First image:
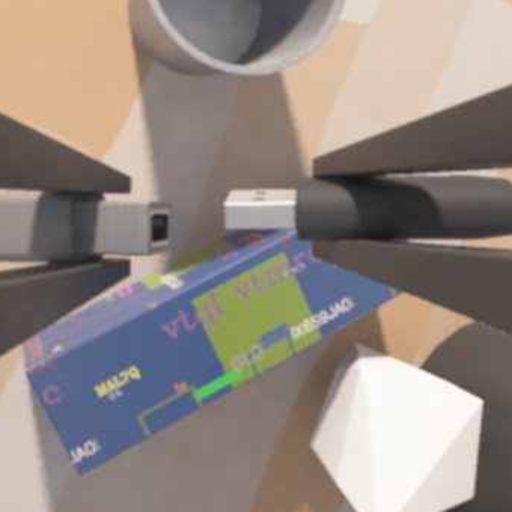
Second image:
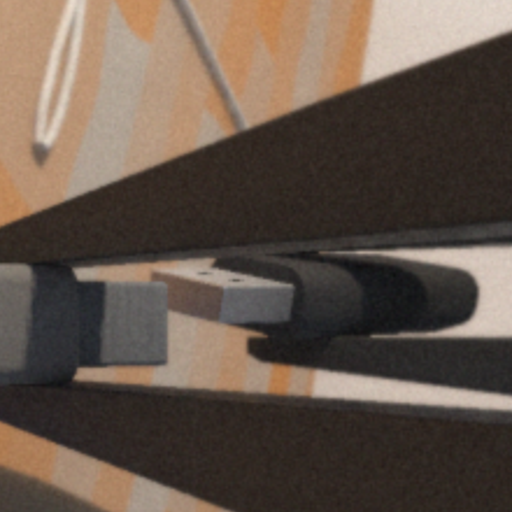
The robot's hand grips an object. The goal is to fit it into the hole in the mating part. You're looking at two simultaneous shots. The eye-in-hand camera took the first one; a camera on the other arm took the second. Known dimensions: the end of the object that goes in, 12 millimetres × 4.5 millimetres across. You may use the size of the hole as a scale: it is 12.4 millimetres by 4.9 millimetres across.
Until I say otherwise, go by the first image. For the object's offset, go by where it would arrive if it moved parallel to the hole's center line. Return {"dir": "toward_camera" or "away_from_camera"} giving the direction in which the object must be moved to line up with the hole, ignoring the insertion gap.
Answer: {"dir": "toward_camera"}

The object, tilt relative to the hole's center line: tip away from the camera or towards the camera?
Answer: Towards

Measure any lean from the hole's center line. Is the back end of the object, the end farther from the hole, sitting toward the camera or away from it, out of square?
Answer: Away from it

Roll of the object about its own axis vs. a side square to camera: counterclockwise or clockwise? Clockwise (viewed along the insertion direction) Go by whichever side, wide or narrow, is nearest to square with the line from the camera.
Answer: Counterclockwise

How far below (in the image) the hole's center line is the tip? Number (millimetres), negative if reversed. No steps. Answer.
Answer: -3

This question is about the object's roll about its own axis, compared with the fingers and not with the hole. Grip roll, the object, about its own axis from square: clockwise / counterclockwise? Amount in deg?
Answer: 12° counterclockwise

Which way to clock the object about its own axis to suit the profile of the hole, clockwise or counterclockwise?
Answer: Clockwise

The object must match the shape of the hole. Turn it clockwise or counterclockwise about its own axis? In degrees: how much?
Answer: 12° clockwise

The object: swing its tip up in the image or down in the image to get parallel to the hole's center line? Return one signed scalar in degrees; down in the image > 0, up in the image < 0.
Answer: -1
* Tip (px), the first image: (227, 209)
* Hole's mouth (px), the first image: (160, 227)
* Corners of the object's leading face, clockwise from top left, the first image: (230, 190), (231, 214), (224, 229), (223, 203)
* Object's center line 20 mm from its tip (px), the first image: (343, 207)
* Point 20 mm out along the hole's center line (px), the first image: (274, 229)
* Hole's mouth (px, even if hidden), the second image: (115, 324)
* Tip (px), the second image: (183, 295)
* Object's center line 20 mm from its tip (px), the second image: (296, 294)
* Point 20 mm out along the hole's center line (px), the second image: (244, 323)
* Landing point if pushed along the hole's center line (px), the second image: (106, 294)
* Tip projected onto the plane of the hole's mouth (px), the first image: (162, 208)
